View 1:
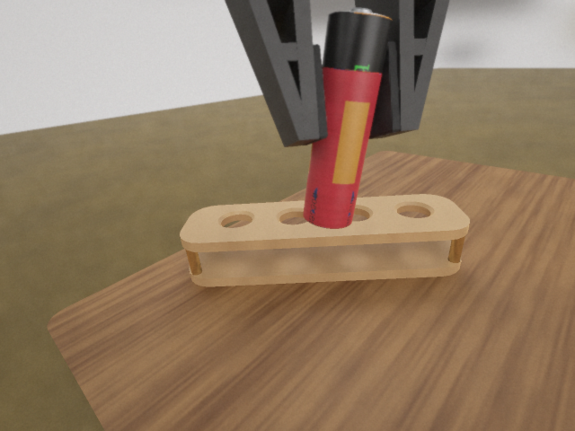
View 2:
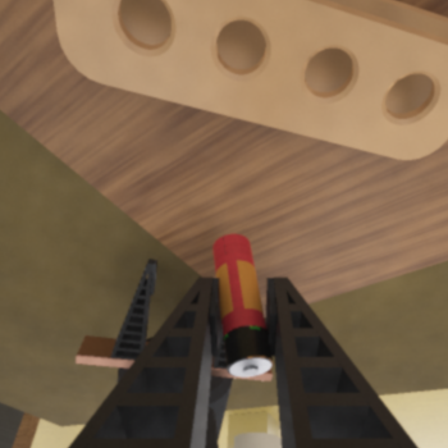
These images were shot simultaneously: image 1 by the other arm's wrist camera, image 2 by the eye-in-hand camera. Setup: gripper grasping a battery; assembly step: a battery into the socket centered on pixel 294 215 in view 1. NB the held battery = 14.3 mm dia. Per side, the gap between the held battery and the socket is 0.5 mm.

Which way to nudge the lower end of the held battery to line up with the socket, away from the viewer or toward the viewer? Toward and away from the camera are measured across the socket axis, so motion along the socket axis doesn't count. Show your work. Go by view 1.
View 1: leading end at (327, 218), socket at (294, 215)
View 2: leading end at (231, 246), socket at (240, 50)
Let g be the gap along the axis, d the offset away from view 1's camera, and s the offset to the right in view 1
s ≈ 11.8 mm
In view 1 it looks -1.4 mm out along the axis: 0.89 g + 0.45 d - 0.02 s = -1.4
In view 2 it looks 62.8 mm out along the axis: 0.4 g - 0.9 d + 0.15 s = 62.8
Solving: g = 26.9 mm, d = -55.8 mm
So: away
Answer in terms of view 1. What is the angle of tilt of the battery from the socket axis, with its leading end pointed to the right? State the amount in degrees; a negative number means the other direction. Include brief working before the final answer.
Leading end at (327, 218)
50 mm back along its center line: (360, 16)
If it were straight, that would be at (324, 14)
The difference has a component of 37.0 px to the right
At about 4.59 px/mm, that's 37.0 / 4.59 = 8.1 mm
Its rear end leans asin(8.1 / 50) = 9° that way, so its leading end points to the left
So: -9
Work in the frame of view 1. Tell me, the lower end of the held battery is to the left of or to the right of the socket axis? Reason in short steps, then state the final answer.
Leading end at (327, 218), socket at (294, 215)
Gap along the axis ≈ 26.9 mm
Pushed straight in, it lands at (328, 290)
Its miss has a component of 29.0 px to the right
Scale that way ≈ 2.47 px/mm
Offset = 29.0 / 2.47 = 11.7 mm
So: right
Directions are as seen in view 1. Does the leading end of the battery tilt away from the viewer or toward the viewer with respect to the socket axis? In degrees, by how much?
2 degrees toward
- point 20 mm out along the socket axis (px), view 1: (291, 176)
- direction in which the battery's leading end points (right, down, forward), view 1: [-0.10, 0.89, 0.44]
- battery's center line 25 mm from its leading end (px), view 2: (240, 300)
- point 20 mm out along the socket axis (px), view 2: (238, 85)
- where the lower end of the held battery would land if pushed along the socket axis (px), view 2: (234, 197)
